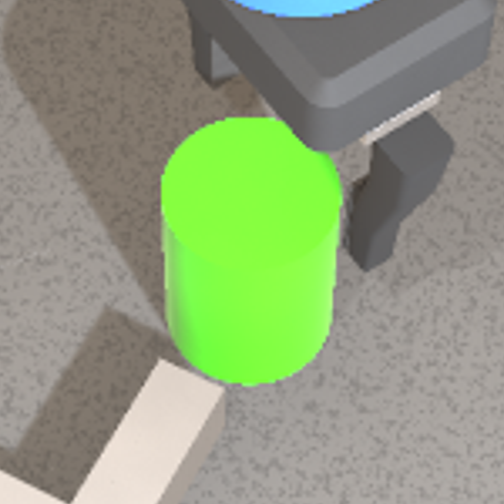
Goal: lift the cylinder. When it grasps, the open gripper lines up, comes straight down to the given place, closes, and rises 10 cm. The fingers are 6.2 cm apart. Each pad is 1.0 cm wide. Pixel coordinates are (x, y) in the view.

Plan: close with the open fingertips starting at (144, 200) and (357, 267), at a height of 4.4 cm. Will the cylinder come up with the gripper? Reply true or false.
true
